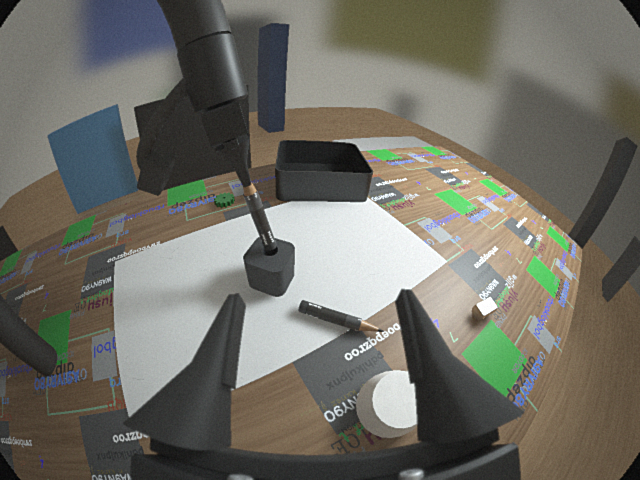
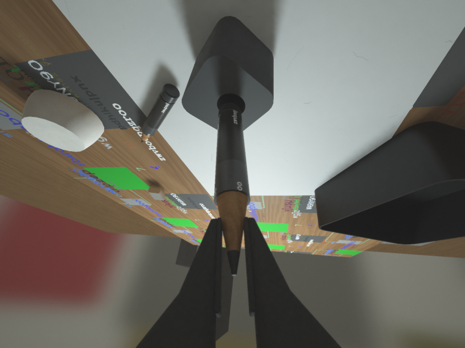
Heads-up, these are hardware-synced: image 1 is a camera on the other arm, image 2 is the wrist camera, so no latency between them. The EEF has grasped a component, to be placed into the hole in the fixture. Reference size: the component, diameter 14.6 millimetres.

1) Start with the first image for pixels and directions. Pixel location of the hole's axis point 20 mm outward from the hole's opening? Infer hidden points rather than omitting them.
(268, 236)
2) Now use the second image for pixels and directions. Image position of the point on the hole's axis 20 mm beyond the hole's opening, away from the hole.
(227, 128)
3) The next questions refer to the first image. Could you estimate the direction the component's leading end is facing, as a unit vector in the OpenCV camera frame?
[0.17, 0.76, 0.62]
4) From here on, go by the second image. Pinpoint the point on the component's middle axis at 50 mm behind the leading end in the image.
(231, 167)
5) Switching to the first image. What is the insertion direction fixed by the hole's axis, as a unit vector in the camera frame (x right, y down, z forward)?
[-0.08, 0.74, 0.67]
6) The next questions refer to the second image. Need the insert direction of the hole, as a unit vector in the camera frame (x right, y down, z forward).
[0.11, -0.86, 0.50]
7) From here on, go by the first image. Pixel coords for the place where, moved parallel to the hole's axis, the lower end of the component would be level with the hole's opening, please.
(271, 250)
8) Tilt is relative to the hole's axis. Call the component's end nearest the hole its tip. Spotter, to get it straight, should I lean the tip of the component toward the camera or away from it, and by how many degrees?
Away from the camera, 6°
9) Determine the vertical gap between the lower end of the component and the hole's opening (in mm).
5.1 mm
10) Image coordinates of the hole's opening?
(269, 250)
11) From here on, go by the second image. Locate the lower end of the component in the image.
(229, 112)
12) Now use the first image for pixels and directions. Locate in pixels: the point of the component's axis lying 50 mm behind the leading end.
(256, 209)
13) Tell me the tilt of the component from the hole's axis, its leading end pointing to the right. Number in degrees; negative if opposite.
14
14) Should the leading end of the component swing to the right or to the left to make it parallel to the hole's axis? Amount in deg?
Left, 14 degrees
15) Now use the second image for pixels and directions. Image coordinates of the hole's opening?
(231, 105)
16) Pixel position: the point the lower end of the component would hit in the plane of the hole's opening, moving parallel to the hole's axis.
(230, 107)
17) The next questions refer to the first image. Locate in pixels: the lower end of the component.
(270, 246)
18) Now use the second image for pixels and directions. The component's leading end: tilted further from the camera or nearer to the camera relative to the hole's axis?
Further
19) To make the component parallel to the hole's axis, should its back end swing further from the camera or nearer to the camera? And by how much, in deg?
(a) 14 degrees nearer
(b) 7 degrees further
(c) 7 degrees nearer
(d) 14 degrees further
d
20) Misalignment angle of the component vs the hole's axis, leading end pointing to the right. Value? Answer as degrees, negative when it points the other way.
-6
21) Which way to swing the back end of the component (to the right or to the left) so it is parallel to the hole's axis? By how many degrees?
Left, 6 degrees
